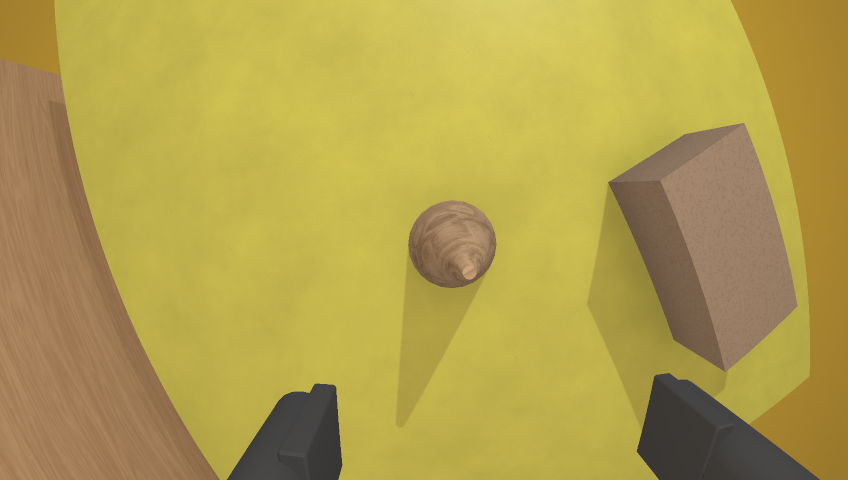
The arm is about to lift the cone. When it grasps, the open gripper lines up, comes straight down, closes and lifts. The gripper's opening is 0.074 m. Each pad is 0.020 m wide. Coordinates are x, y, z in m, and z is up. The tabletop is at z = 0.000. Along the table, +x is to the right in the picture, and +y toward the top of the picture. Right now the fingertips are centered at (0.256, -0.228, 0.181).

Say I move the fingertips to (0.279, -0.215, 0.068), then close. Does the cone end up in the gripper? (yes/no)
yes
